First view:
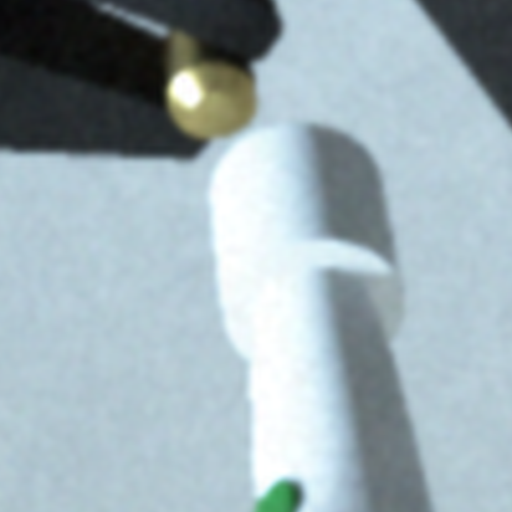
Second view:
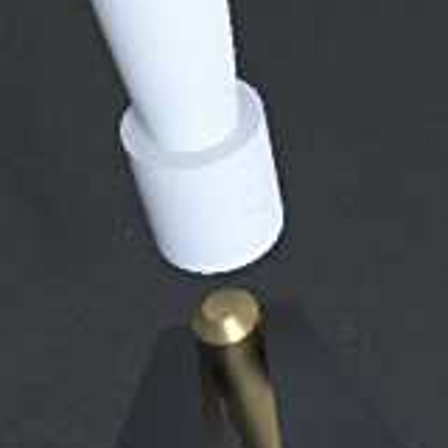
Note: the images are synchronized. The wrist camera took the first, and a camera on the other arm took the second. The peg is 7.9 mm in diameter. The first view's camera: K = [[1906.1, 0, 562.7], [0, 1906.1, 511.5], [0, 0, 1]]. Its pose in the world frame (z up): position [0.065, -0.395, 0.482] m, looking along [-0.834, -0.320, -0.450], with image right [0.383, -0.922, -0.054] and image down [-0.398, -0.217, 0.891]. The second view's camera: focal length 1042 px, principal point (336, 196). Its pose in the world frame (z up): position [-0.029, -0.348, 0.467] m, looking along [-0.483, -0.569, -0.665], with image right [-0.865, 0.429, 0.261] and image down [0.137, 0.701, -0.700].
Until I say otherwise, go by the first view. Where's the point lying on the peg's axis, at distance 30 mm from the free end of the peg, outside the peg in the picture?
(231, 321)

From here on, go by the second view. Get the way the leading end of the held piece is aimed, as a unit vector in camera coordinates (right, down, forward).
[0.09, 0.69, 0.72]

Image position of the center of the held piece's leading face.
(219, 223)

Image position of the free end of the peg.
(221, 306)

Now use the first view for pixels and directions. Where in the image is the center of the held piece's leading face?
(298, 191)

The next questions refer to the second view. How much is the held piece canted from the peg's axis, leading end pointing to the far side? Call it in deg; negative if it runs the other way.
-2

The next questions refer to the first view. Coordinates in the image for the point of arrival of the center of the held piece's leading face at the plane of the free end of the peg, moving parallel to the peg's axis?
(295, 169)

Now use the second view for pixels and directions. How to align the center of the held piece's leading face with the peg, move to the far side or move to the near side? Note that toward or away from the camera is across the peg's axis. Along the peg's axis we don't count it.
Near side

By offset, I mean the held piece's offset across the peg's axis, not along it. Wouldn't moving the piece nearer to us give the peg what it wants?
Yes

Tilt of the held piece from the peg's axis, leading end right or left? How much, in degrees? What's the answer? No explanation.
Left, 2 degrees

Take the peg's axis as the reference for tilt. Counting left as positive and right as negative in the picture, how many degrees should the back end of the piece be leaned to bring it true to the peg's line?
2°

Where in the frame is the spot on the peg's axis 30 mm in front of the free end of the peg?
(155, 121)

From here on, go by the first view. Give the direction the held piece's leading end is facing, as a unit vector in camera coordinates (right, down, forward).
[-0.18, -0.73, 0.66]

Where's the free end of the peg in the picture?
(214, 113)

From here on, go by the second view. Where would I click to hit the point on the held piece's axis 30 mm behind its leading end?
(165, 17)

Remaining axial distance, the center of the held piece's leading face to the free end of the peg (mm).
3.5 mm

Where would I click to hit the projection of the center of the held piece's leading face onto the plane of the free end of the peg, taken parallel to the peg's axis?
(224, 242)
